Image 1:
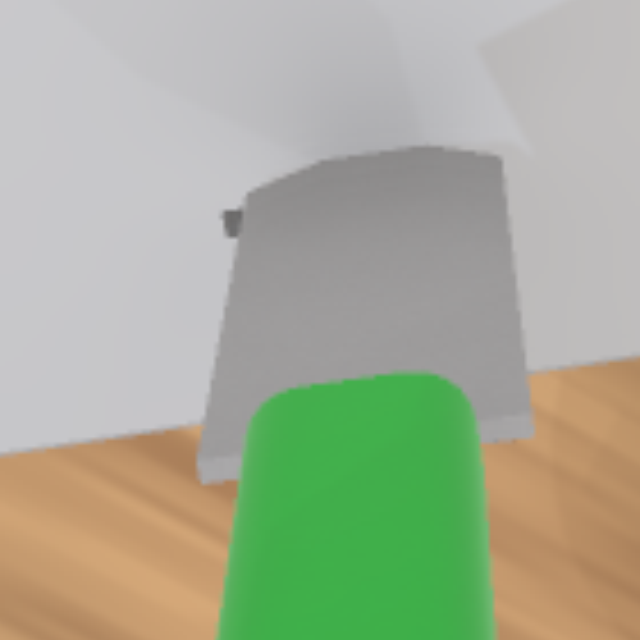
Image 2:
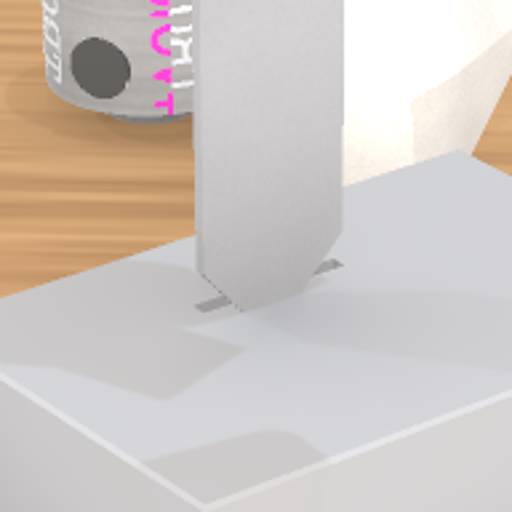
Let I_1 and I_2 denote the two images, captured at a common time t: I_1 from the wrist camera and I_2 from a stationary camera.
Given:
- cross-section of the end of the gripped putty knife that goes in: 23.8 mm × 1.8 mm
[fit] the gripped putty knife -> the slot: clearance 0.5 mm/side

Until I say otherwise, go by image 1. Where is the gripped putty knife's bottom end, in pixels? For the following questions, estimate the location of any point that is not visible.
(376, 156)

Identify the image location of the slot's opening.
(350, 205)

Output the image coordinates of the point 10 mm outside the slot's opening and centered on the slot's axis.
(349, 243)

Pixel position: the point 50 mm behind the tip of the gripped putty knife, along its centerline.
(369, 356)

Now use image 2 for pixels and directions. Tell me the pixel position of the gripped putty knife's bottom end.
(270, 301)

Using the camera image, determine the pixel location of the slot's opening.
(269, 285)

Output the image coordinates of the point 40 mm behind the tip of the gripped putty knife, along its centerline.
(269, 36)

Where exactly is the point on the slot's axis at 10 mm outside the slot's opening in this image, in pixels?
(267, 220)

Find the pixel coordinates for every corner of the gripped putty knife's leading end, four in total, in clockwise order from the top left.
(239, 310), (297, 290), (301, 293), (243, 312)

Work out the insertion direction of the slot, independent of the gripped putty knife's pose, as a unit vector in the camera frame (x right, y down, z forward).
[-0.02, 0.85, 0.52]

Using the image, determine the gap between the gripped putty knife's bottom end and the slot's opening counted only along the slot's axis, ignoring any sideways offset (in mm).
0 mm

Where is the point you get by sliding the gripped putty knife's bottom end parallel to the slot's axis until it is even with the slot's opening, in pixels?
(270, 302)

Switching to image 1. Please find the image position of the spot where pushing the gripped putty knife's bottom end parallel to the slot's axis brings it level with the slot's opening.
(376, 156)

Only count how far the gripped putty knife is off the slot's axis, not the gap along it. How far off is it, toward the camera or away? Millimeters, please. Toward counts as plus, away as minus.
+5 mm

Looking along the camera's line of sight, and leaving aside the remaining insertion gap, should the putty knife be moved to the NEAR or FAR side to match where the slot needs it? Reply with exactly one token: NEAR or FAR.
FAR

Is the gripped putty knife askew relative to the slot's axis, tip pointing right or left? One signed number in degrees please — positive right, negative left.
0

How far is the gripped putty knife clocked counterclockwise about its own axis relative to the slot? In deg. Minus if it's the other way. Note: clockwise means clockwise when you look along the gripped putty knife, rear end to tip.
-1

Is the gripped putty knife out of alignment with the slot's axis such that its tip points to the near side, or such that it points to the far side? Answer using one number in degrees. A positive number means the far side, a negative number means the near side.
2
